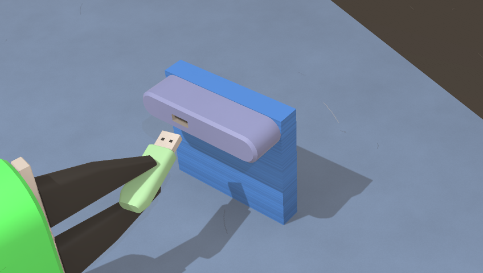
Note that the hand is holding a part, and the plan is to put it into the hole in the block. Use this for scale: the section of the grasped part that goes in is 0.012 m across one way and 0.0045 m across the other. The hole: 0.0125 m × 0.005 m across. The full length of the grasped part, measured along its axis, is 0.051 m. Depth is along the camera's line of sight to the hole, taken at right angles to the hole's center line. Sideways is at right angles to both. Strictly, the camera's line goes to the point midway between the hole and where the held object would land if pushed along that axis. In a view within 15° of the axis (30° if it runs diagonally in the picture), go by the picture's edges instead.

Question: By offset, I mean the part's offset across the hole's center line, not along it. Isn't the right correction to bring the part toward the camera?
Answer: No
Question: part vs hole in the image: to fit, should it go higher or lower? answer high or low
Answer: high
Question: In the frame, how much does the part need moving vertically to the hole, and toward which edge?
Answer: 3.6 mm, toward the top edge
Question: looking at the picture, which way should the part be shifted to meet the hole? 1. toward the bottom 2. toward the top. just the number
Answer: 2
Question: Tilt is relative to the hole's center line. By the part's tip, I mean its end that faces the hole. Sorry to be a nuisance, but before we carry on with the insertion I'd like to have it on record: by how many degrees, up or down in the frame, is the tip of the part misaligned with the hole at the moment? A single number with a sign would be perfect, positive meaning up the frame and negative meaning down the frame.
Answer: +20°
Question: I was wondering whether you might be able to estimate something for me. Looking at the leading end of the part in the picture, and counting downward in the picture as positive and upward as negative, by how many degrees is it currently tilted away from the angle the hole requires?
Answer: -20°
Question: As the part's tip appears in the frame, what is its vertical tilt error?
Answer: Tip tilted up
